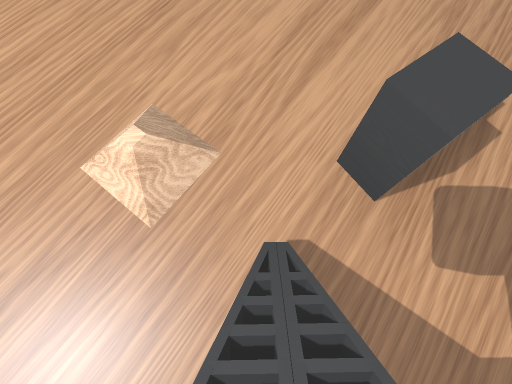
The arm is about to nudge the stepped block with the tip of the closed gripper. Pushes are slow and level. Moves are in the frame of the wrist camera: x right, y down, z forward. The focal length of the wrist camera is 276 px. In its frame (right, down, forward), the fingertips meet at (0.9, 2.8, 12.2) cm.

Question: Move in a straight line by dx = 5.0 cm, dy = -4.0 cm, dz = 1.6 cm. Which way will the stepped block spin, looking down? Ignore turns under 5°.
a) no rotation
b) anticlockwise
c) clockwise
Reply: a

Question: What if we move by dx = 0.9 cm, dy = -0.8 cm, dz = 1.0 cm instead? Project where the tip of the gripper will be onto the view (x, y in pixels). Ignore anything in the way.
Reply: (292, 233)

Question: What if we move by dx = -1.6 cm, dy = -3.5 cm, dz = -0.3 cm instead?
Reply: (239, 174)
